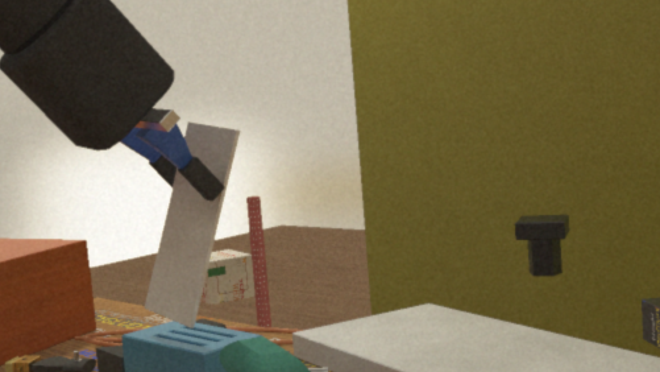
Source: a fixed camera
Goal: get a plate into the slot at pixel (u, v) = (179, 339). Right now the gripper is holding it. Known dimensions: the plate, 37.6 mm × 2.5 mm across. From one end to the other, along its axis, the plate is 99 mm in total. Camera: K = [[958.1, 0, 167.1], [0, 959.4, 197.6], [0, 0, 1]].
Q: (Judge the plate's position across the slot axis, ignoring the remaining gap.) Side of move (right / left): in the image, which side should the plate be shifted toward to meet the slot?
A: Right
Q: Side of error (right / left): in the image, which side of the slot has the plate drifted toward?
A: Left
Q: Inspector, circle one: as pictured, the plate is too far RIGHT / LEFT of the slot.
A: Left
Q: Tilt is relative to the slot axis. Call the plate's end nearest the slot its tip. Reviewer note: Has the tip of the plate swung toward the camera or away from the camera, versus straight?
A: The tip has swung 4° toward the camera.
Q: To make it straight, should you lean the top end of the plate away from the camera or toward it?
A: toward
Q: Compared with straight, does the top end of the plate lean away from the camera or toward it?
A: away
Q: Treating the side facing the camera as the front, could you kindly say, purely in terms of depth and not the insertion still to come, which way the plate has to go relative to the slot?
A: Toward the front
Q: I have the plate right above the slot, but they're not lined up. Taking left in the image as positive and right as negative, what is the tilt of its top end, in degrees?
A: -19°
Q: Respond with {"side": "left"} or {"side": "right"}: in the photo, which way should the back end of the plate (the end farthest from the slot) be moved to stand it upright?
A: {"side": "left"}
